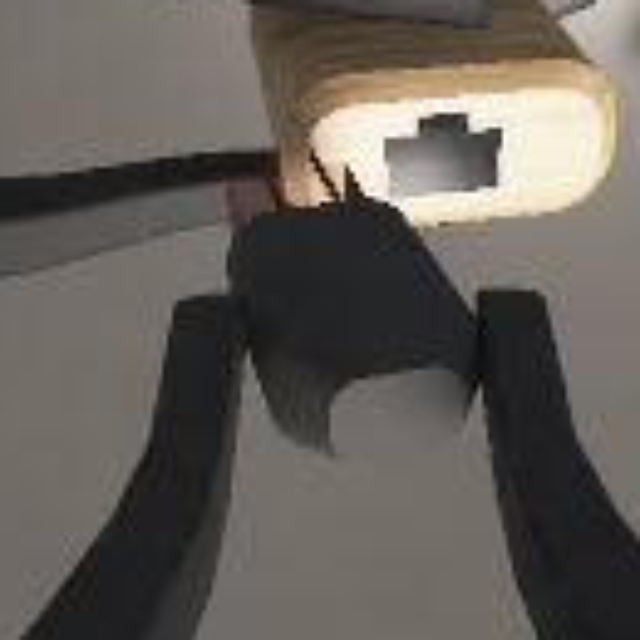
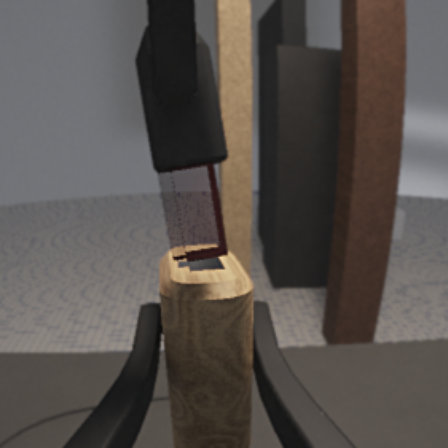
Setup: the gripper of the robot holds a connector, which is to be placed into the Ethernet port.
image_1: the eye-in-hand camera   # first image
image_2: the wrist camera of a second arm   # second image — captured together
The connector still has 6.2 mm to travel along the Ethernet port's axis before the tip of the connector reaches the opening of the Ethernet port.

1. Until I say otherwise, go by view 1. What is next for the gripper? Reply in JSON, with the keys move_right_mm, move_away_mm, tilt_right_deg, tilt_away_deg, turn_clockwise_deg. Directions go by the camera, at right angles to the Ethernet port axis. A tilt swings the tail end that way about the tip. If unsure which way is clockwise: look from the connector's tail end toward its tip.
{"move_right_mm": 15.9, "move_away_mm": 5.9, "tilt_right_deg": -7, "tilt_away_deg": 5, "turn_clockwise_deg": 0}
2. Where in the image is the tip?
(286,197)
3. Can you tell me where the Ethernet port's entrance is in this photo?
(443,163)
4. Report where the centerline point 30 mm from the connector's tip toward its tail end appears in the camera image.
(363,348)
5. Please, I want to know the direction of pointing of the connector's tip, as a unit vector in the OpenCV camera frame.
[-0.20, -0.45, 0.87]
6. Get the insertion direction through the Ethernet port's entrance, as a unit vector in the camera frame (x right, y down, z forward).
[-0.12, -0.56, 0.82]
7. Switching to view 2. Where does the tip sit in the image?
(204,253)
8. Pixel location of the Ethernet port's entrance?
(204,262)
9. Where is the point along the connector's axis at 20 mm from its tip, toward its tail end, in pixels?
(185,137)
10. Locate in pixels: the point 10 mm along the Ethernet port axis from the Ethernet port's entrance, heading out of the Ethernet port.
(202,216)
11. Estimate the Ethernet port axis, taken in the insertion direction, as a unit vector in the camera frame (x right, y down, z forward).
[0.05, 0.93, 0.37]
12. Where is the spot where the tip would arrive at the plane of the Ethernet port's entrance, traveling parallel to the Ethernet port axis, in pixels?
(206,287)
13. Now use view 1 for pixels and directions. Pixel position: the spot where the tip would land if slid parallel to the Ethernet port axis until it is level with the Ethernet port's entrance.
(279,167)
